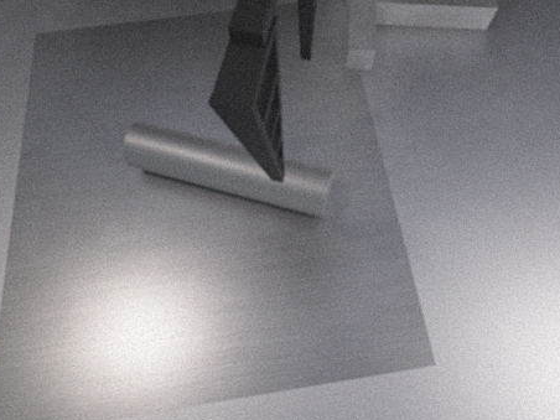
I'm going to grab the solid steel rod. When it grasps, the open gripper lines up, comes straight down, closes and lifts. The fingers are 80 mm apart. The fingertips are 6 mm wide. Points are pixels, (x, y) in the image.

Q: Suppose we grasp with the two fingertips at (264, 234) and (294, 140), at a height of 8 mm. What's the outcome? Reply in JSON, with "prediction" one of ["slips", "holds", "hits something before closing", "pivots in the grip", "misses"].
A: {"prediction": "pivots in the grip"}
